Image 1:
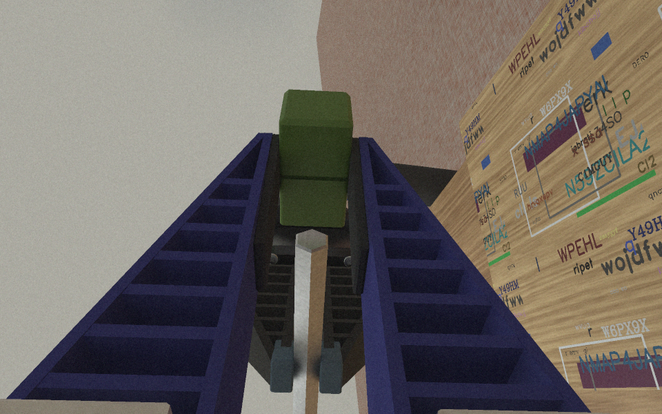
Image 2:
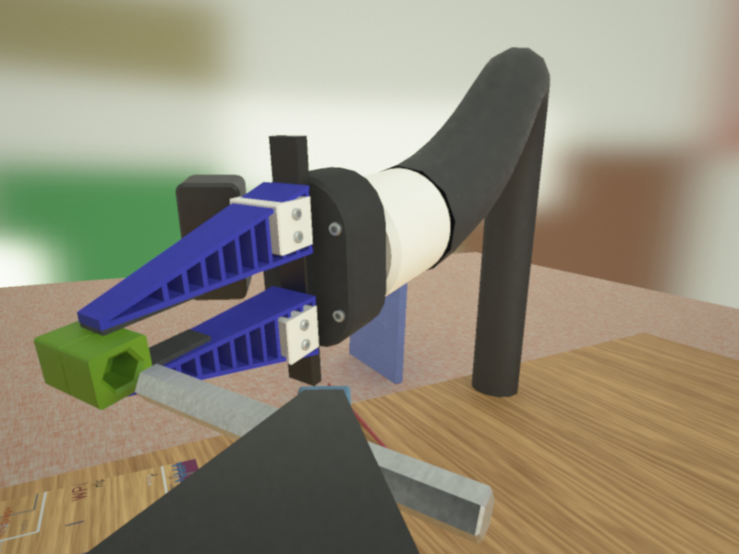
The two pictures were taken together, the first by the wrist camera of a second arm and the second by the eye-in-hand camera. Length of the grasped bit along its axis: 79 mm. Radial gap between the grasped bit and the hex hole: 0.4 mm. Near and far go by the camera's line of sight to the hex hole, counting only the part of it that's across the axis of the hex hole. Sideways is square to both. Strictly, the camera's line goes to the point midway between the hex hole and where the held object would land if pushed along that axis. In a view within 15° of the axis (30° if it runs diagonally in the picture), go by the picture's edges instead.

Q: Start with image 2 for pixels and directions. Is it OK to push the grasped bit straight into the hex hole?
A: Yes. It's lined up and straight, so guide it straight in.
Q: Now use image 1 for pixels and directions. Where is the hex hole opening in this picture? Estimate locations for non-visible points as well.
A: (313, 205)
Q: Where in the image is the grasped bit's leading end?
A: (311, 239)
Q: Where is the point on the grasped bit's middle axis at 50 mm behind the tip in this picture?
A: (306, 369)
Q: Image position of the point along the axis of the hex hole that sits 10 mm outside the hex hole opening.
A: (311, 239)
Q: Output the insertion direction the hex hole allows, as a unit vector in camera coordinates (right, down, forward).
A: [0.05, -0.81, -0.59]
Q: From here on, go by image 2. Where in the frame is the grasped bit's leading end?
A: (149, 381)
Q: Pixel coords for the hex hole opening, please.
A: (123, 371)
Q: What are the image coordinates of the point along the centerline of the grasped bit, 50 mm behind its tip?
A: (328, 452)
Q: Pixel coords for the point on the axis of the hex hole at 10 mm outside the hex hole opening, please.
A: (150, 382)
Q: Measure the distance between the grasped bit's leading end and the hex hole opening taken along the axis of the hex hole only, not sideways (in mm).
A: 9.8 mm
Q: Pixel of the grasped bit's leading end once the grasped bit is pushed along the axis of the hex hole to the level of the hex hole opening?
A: (123, 371)
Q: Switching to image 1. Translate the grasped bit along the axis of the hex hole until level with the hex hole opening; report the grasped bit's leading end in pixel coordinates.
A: (313, 205)
